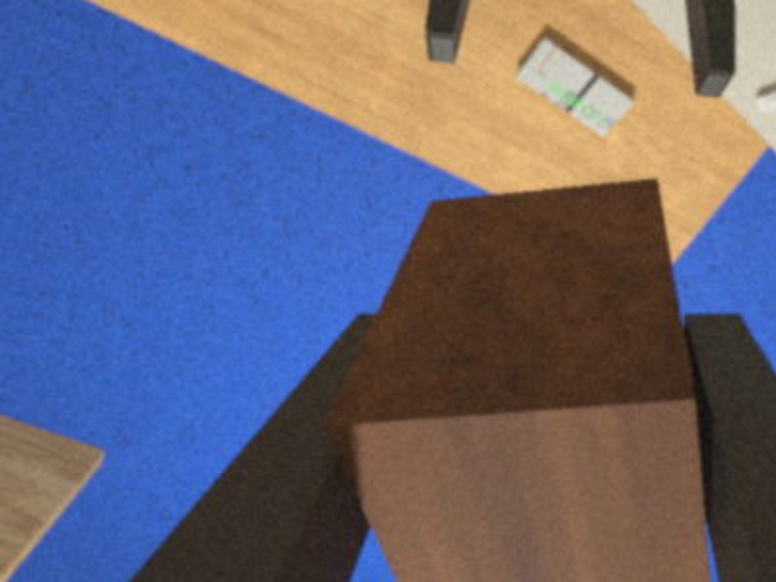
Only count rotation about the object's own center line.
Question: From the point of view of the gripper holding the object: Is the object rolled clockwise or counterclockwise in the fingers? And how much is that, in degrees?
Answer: 8 degrees counterclockwise

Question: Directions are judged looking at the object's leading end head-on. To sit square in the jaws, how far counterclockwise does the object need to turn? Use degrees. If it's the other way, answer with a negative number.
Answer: 8
